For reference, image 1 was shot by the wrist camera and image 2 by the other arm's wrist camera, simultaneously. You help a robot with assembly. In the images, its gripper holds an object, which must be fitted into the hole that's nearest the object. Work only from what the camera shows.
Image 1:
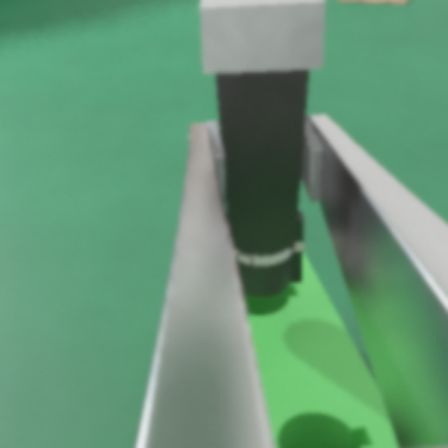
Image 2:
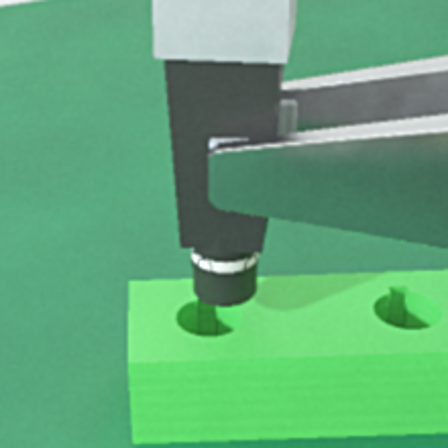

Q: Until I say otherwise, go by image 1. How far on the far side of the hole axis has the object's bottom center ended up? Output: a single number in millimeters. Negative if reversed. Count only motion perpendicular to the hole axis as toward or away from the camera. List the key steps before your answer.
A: Image 1: bottom at [260, 279], hole at [257, 295]
Image 2: bottom at [224, 289], hole at [209, 317]
Let g be the gap along the axis, d the offset away from image 1's camera, and s the offset to the right in image 1
s ≈ 0.7 mm
In image 1 it looks 3.7 mm out along the axis: 0.78 g + 0.62 d = 3.7
In image 2 it looks 3.5 mm across the axis (right is positive): -0.98 d + 0.19 s = 3.5
Solving: g = 7.5 mm, d = -3.4 mm
Answer: -3.4

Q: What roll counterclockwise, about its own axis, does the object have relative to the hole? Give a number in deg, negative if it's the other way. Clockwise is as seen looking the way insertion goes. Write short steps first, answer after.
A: Across its bottom, its midline runs from [226, 279] to [294, 279]
Matched to the hole, that would run from [226, 283] to [293, 274]
So it's rolled about 12° clockwise
Answer: -12

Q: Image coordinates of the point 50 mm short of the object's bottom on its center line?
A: [259, 80]

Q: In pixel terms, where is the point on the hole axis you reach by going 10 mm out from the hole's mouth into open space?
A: [257, 261]

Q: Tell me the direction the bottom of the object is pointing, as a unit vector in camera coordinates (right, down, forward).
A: [0.08, 0.89, 0.45]

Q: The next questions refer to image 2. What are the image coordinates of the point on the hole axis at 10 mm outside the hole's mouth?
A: [209, 280]

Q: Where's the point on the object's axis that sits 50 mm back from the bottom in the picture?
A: [227, 74]

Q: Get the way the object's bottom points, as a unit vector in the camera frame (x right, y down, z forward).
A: [0.03, 0.82, 0.57]

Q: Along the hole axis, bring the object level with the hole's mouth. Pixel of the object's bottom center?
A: [224, 317]

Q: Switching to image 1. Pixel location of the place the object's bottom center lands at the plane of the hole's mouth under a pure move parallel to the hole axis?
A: [260, 304]
